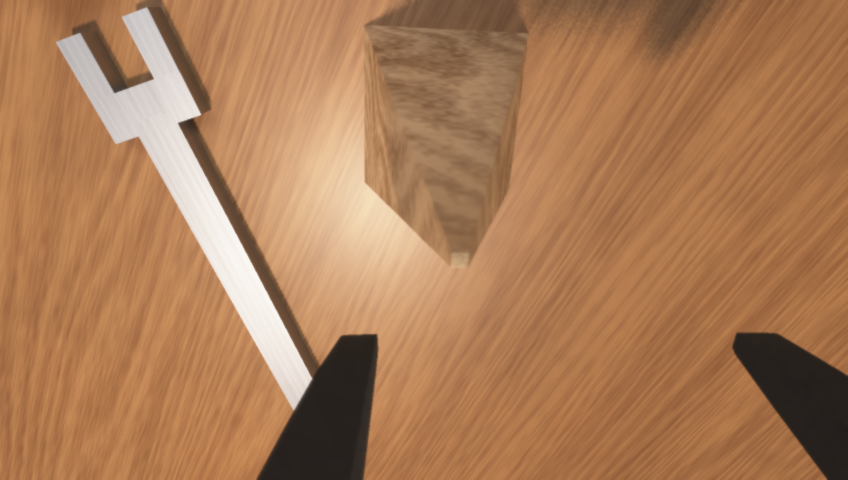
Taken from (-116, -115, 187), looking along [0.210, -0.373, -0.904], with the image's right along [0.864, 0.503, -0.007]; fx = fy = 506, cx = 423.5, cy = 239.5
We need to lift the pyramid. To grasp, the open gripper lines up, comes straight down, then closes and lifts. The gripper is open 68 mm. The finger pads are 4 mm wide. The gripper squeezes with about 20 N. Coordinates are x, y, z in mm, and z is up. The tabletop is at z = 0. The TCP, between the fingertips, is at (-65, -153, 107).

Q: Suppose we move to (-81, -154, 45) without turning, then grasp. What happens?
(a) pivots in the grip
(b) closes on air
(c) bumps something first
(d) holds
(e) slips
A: d
